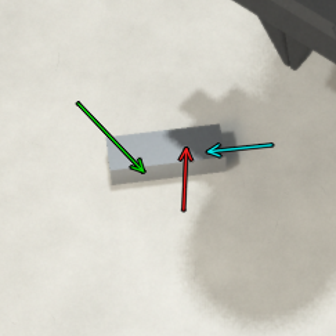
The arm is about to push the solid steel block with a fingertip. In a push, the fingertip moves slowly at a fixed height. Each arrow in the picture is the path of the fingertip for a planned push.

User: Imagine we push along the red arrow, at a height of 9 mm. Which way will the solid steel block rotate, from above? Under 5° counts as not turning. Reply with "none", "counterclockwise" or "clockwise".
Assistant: counterclockwise
